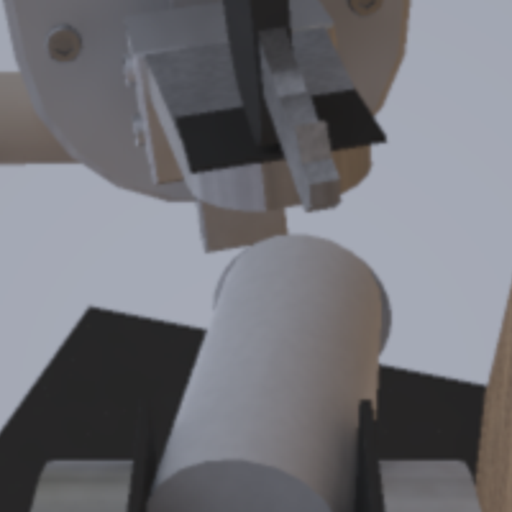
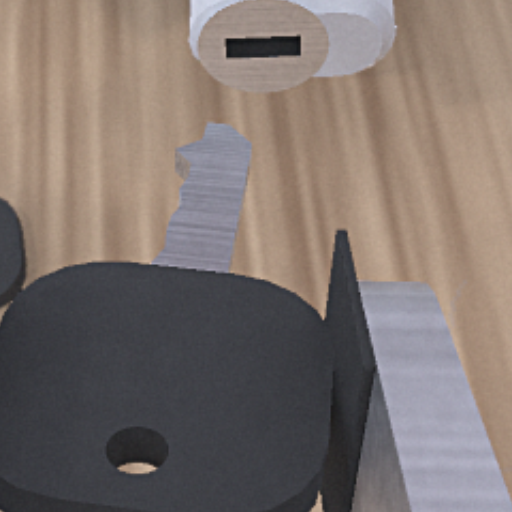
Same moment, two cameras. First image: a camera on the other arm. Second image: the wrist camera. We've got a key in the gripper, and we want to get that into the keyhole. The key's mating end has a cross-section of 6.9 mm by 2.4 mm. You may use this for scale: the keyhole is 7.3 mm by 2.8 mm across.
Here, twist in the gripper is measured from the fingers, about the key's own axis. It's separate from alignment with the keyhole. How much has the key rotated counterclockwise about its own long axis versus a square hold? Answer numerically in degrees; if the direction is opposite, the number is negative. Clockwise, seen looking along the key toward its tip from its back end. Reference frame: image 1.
0
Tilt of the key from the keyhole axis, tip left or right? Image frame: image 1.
right
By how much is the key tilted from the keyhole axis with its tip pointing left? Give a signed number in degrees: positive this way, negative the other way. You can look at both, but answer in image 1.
-19
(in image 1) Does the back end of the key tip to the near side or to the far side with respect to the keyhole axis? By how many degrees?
1° to the near side
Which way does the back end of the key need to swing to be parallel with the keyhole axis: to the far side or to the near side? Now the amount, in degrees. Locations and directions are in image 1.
1° to the far side
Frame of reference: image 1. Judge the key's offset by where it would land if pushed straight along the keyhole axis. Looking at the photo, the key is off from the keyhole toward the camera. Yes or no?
Yes
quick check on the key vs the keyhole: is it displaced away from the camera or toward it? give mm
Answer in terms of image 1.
toward the camera, 4.2 mm
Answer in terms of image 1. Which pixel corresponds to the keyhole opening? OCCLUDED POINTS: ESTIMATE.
(301, 315)
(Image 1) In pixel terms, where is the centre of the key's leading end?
(325, 193)
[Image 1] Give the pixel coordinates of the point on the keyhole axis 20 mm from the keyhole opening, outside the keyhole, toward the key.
(333, 190)
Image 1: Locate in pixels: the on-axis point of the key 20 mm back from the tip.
(279, 73)
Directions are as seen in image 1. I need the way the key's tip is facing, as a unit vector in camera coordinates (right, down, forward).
[0.16, 0.64, -0.75]
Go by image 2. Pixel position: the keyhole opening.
(262, 47)
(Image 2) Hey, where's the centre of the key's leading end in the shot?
(217, 134)
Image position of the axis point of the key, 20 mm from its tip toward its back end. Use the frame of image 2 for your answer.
(186, 263)
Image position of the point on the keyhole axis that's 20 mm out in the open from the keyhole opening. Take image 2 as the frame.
(263, 208)
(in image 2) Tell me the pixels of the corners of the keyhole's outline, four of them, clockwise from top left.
(224, 38), (300, 35), (300, 55), (226, 58)
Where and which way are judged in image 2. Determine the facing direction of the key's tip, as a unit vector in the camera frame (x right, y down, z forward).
[0.17, -0.58, 0.80]
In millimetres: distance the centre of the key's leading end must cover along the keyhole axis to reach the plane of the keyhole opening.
11.0 mm
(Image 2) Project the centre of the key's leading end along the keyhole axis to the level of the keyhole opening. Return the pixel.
(220, 50)
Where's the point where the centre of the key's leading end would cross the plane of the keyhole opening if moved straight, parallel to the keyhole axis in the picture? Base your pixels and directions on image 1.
(306, 264)
